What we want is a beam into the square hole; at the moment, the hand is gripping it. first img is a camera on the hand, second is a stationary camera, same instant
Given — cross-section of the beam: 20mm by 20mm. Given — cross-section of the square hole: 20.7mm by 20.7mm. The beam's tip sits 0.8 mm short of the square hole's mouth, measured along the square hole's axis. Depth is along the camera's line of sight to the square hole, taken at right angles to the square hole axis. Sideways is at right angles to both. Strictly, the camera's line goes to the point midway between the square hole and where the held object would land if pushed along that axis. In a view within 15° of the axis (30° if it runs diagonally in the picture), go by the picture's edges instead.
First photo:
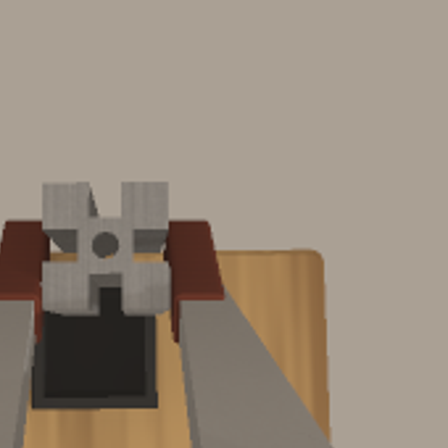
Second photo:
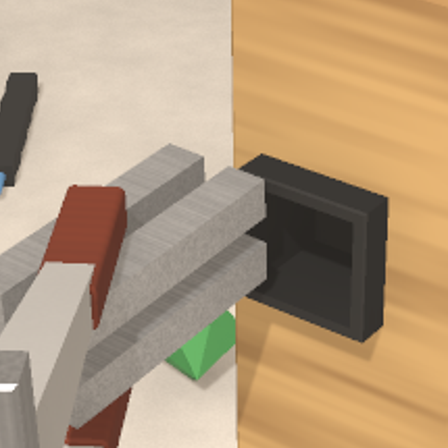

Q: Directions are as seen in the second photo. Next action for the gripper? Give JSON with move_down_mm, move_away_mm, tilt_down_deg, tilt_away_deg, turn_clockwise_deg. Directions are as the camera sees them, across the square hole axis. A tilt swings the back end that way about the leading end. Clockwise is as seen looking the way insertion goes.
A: {"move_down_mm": 14.3, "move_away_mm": -8.6, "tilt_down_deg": -1, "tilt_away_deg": -3, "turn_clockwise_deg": -1}
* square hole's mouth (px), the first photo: (94, 345)
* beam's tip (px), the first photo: (111, 265)
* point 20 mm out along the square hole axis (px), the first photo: (95, 348)
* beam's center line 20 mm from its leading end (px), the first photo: (109, 258)
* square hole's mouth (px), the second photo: (299, 257)
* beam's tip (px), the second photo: (218, 211)
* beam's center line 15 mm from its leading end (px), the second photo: (161, 252)
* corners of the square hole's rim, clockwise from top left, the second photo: (249, 185), (353, 222), (349, 328), (249, 289)
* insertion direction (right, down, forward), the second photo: [0.53, -0.44, 0.72]
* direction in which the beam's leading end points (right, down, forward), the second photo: [0.55, -0.48, 0.69]
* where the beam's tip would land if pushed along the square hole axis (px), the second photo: (221, 209)
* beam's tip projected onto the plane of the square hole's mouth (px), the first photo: (111, 265)

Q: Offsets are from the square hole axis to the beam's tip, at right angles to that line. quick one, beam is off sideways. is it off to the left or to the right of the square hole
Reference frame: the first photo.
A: to the right

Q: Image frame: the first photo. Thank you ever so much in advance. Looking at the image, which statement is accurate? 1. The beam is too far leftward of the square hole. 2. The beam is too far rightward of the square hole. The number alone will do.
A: 2
